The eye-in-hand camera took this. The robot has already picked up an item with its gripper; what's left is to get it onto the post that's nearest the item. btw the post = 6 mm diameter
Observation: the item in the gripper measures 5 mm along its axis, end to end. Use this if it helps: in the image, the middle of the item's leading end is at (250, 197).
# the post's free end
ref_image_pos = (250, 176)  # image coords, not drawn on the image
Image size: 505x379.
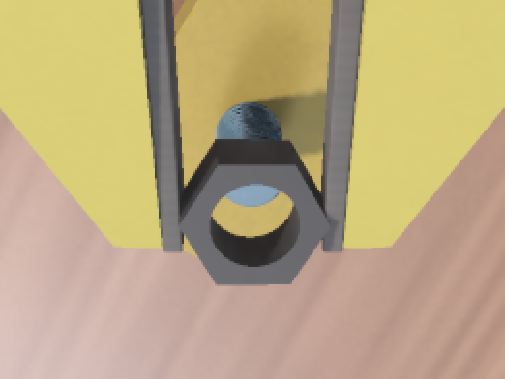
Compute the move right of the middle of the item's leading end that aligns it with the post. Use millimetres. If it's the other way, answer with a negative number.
0.1

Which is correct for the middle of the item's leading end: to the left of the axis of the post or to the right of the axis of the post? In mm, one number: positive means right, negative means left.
-0.1

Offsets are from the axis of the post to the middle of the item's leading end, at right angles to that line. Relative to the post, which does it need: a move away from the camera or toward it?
away

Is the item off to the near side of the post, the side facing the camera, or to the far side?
near

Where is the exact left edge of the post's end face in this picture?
(216, 177)

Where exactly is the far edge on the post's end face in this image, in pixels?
(252, 207)

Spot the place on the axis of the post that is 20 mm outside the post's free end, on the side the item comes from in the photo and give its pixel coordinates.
(256, 286)

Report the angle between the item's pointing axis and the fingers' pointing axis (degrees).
63

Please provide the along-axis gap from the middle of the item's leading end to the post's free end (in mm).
11.6

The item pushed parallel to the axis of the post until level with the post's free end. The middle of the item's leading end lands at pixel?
(248, 140)
